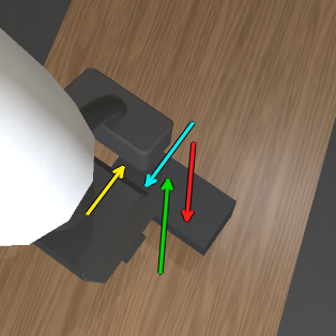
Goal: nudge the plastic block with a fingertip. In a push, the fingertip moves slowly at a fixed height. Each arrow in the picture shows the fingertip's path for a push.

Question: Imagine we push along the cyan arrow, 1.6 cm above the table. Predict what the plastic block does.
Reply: It slides, and turns counterclockwise by about 25° (seen from above).
